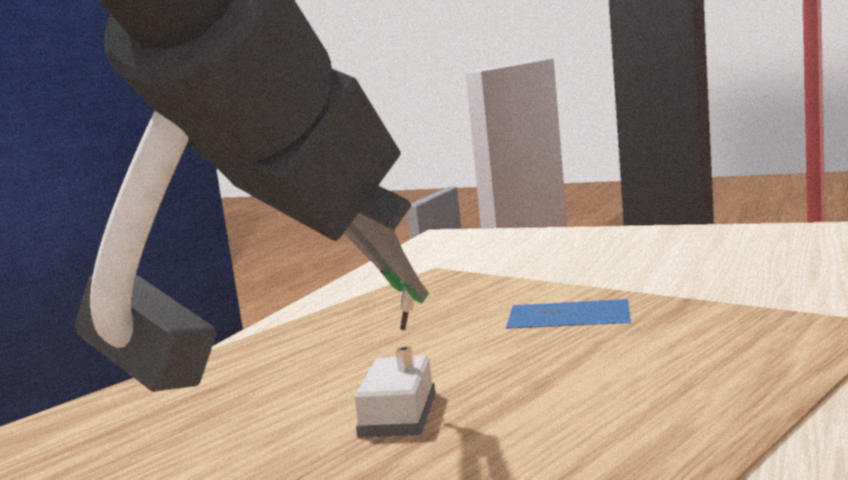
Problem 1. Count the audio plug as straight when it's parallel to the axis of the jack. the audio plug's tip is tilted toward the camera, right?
no
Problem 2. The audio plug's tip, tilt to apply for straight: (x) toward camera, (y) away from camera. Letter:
x
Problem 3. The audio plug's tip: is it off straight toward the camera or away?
Away, by 16°.
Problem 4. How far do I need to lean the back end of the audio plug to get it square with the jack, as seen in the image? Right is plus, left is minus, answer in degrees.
-14°
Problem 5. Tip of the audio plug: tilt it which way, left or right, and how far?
14° to the right
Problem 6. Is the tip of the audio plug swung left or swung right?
It's swung left.
